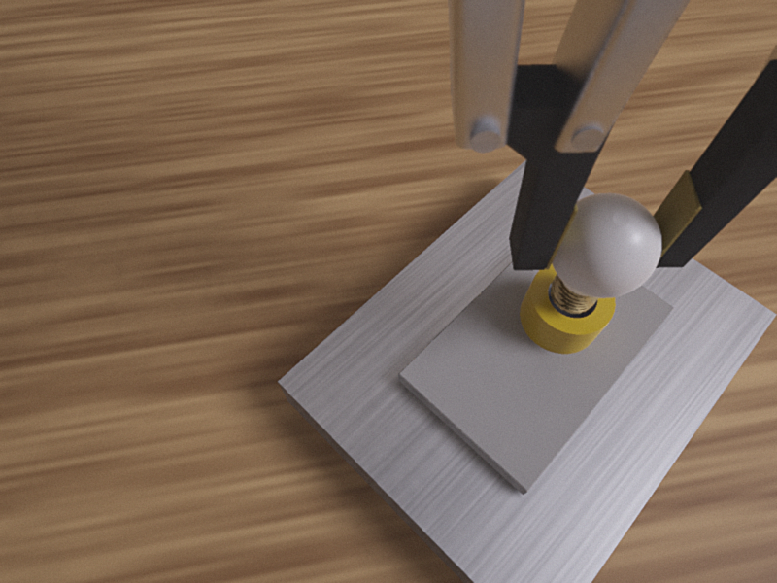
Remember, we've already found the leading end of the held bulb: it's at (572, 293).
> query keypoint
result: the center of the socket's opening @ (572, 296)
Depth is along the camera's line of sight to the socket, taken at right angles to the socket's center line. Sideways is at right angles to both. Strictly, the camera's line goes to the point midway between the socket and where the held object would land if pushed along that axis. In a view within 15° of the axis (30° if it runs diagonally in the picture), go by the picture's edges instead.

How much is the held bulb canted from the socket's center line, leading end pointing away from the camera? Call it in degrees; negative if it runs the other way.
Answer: 6
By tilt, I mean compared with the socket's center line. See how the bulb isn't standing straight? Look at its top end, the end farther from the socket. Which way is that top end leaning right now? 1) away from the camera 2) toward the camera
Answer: 2
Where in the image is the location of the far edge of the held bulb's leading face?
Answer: (583, 276)
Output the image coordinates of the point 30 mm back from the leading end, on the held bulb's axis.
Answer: (609, 236)
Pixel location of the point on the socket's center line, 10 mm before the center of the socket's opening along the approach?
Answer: (585, 277)
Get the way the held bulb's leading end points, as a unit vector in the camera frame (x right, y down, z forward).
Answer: [0.05, 0.39, 0.92]
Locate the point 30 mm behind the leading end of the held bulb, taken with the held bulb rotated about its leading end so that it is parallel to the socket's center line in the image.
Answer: (616, 225)
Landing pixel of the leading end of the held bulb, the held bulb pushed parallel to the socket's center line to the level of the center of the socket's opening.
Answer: (570, 297)
